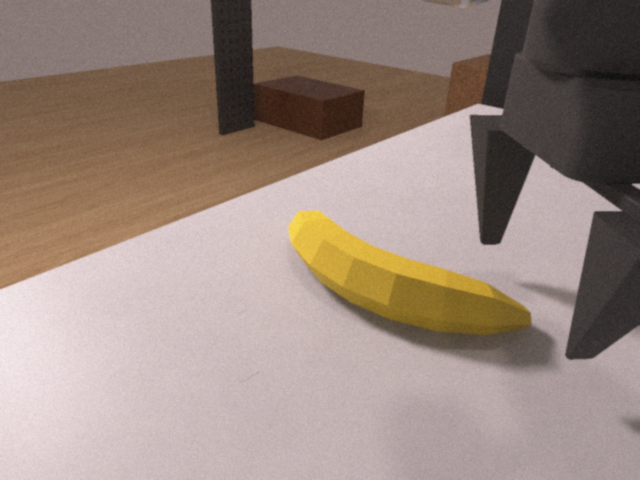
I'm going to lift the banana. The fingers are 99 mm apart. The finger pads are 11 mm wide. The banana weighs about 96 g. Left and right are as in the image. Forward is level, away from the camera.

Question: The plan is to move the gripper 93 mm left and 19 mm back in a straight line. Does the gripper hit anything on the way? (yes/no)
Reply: yes
